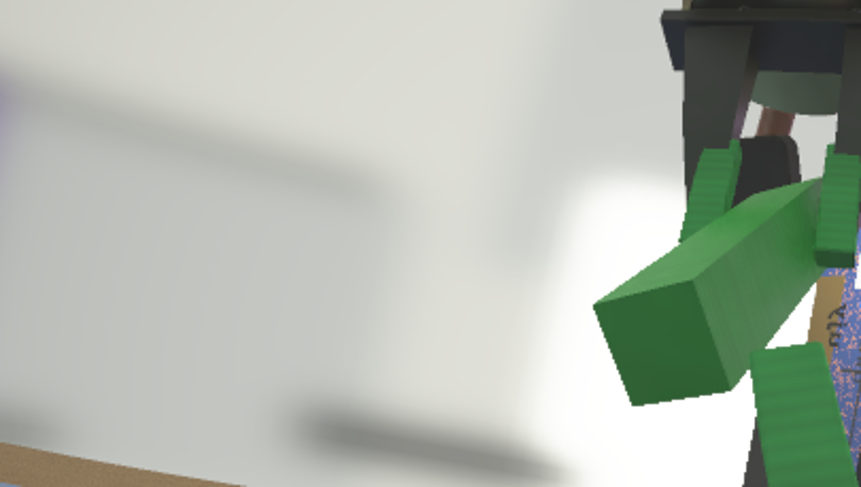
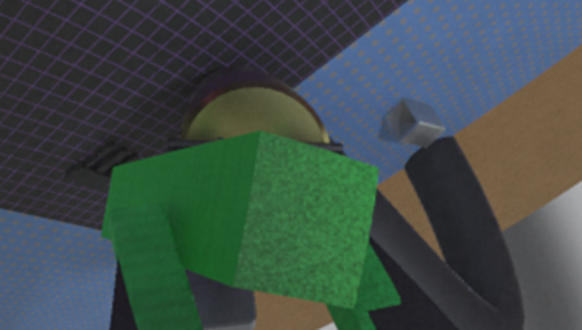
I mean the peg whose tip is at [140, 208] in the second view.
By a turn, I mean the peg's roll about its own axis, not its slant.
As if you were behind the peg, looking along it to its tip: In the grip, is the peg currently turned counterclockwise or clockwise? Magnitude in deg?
19° clockwise
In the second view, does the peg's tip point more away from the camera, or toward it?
away
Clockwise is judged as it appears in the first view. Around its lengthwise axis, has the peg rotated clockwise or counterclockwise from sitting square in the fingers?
counterclockwise
